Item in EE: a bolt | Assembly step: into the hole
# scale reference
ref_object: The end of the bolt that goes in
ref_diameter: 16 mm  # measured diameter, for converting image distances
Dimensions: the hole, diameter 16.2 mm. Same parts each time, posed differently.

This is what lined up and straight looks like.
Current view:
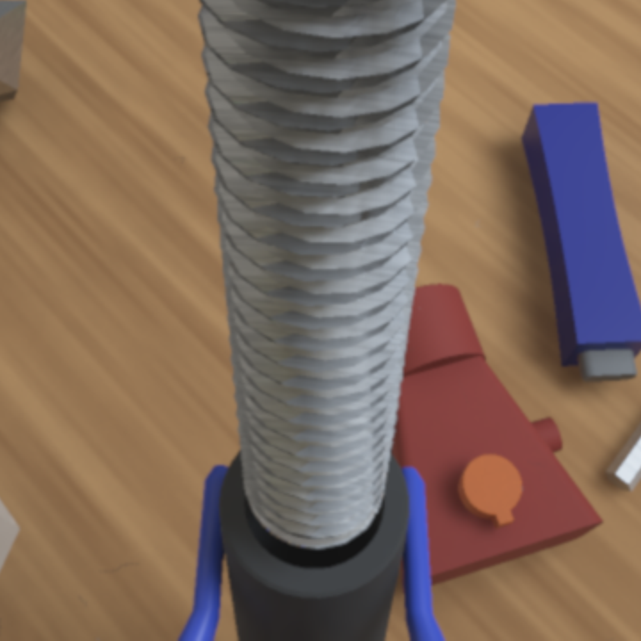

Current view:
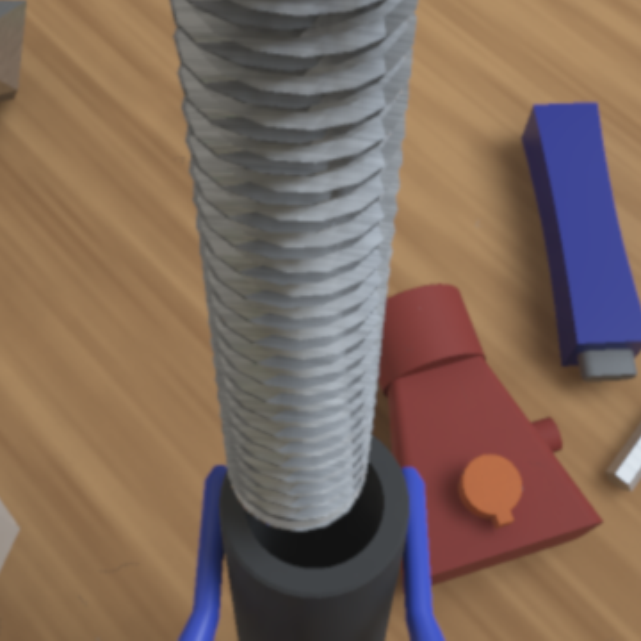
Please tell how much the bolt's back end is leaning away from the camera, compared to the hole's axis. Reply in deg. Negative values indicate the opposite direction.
0
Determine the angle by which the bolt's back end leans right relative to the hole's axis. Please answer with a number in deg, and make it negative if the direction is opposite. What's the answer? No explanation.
0
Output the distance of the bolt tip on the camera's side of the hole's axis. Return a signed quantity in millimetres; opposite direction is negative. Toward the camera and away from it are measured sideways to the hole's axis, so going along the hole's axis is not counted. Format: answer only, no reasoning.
-1.9

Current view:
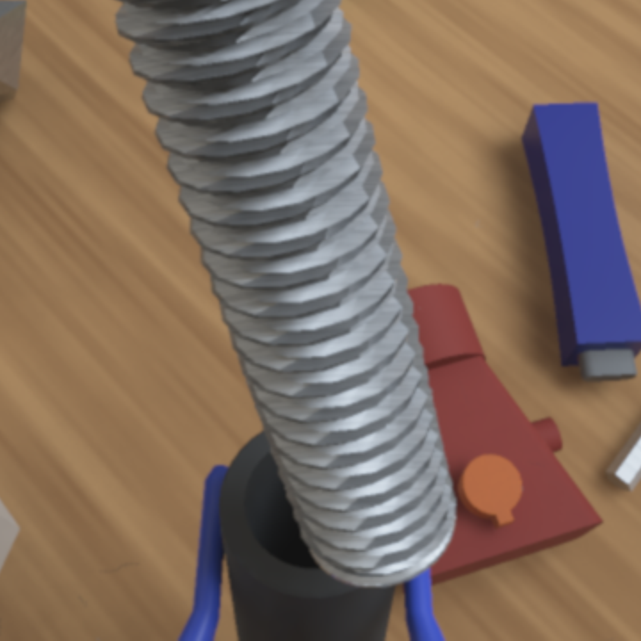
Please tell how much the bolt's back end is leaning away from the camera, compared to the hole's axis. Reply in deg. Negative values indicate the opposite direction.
12
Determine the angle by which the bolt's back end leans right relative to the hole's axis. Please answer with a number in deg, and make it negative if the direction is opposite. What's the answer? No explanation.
-15
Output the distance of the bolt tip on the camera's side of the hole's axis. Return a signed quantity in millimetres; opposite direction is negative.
6.8

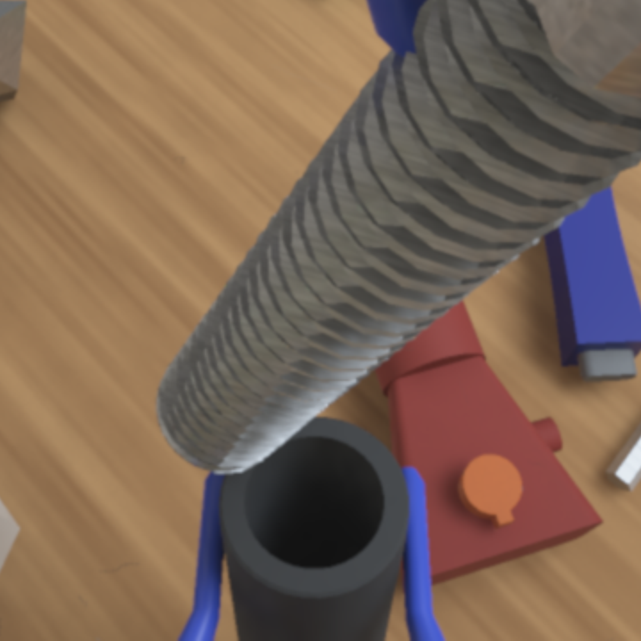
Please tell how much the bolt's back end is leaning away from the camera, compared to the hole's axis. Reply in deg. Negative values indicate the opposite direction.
-14
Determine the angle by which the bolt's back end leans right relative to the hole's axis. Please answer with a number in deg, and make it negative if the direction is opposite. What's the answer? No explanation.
19
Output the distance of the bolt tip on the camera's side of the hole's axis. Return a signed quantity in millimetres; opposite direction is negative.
-10.6
